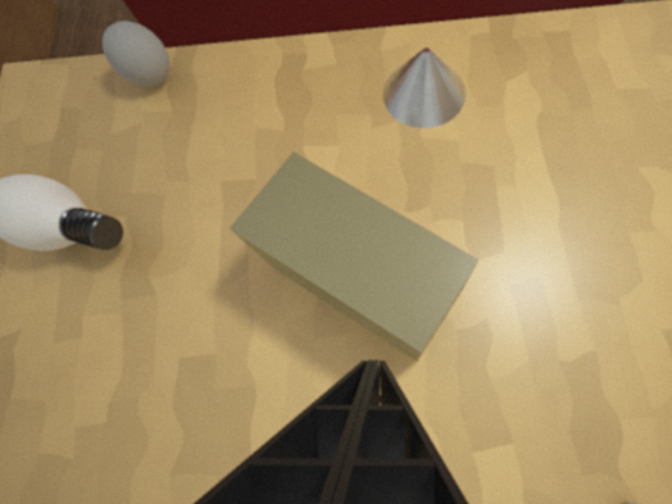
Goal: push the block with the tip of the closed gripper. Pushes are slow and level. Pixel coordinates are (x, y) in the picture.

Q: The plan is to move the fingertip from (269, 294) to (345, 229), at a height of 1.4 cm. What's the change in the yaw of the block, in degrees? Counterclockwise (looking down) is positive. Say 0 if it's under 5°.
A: -38
